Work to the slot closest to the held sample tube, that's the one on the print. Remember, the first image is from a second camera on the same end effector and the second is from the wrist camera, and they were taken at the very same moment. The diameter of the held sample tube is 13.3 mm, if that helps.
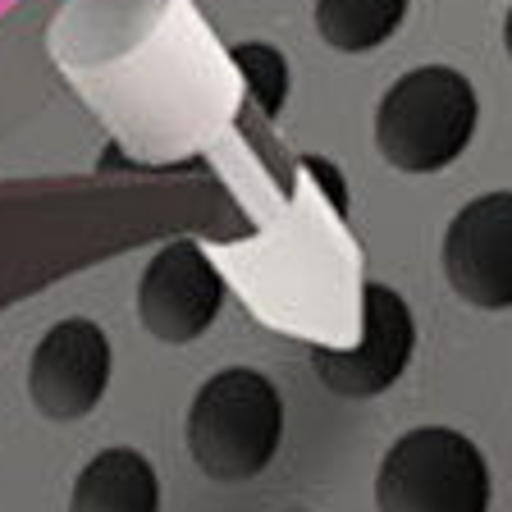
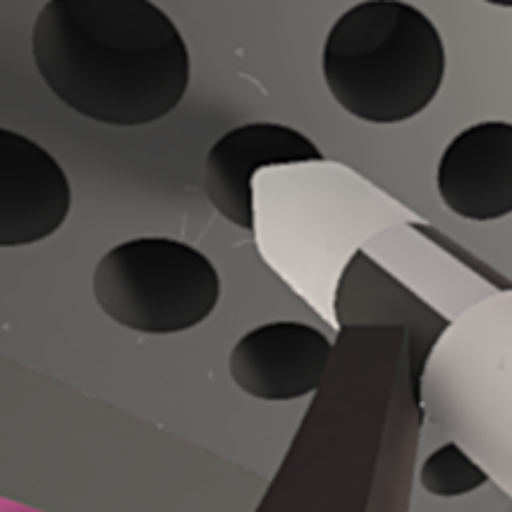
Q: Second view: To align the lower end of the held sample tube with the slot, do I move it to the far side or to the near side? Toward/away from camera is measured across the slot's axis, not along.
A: far side
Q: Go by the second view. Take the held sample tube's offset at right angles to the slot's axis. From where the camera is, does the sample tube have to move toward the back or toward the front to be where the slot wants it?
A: back
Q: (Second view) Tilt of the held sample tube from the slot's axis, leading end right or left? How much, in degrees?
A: 20° left
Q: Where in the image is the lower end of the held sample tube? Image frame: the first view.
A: [346, 335]
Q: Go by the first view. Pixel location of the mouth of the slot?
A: [361, 339]
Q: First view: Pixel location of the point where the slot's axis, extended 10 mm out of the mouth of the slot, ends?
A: [319, 320]
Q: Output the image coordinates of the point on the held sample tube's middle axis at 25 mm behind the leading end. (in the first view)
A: [253, 209]
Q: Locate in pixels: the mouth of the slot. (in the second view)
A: [267, 179]
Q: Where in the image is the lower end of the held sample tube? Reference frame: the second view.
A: [266, 181]
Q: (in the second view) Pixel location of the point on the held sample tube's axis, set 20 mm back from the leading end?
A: [354, 253]
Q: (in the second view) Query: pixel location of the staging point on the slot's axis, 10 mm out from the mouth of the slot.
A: [276, 220]
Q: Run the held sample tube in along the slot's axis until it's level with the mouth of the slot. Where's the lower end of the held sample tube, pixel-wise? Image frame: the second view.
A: [265, 173]
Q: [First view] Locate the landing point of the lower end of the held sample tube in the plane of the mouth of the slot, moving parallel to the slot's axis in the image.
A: [355, 339]
